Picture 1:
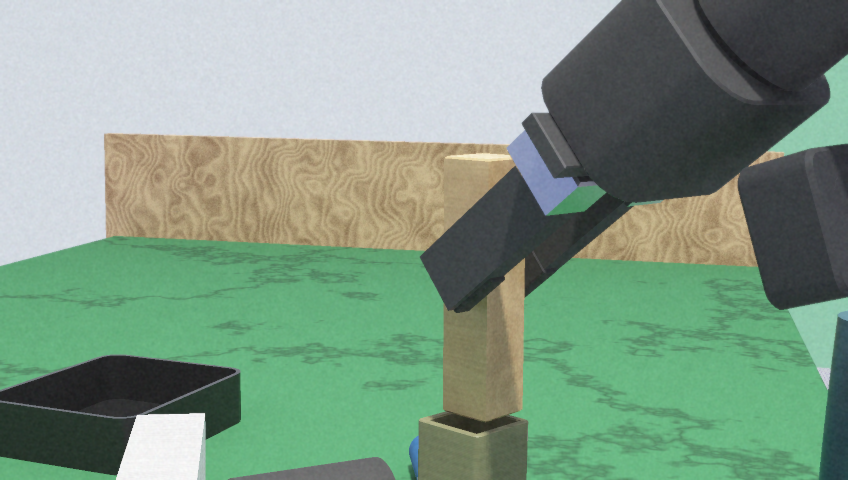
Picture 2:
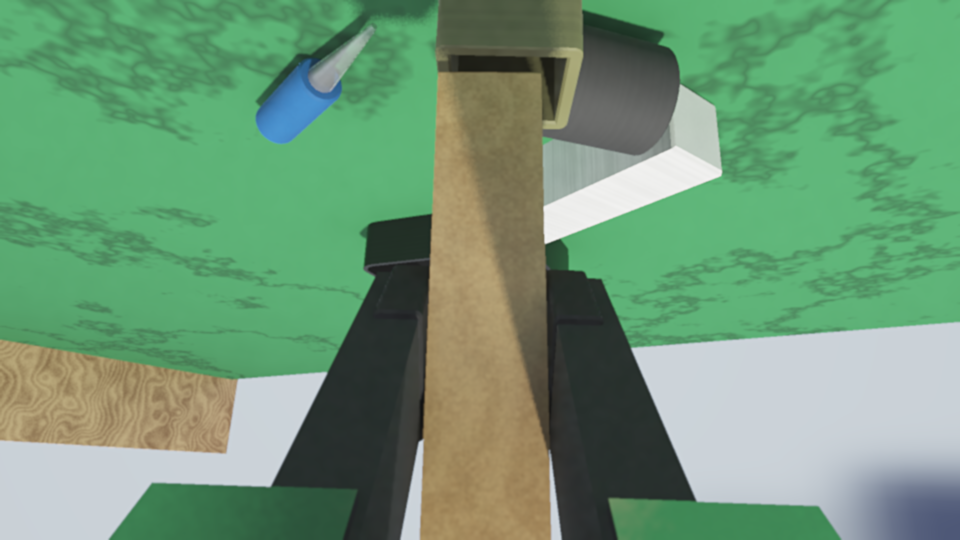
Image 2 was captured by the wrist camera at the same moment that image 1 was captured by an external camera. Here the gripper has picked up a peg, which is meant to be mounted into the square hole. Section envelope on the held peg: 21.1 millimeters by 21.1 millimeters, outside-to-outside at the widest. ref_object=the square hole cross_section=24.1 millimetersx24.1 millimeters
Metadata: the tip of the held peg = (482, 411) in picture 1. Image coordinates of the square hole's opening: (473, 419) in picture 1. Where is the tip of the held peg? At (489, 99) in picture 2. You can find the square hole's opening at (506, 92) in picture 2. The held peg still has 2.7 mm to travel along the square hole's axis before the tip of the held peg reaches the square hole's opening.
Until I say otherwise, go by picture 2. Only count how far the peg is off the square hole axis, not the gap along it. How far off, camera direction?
1.1 mm too close to the camera.
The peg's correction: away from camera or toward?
Away from the camera.
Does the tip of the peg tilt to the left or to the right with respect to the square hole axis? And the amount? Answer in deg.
1° left
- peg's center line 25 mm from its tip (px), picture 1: (483, 346)
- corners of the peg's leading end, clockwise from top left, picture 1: (445, 411), (480, 400), (519, 411), (485, 422)
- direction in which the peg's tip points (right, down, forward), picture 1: [0.00, 0.99, 0.15]
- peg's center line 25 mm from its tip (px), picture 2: (488, 202)
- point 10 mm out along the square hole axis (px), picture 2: (505, 131)
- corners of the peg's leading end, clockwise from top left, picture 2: (442, 71), (536, 72), (530, 123), (447, 123)
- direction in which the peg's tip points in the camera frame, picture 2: [0.01, -0.95, 0.32]
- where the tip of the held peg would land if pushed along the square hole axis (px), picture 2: (489, 89)
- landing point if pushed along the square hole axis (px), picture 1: (482, 418)
